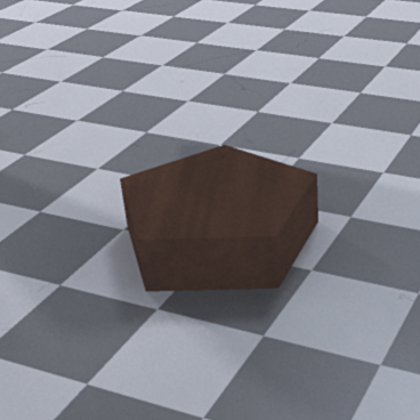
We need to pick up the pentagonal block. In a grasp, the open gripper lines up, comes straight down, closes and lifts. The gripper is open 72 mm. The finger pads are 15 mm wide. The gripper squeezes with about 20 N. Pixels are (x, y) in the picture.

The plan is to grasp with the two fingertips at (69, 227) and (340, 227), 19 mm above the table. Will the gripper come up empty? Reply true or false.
true
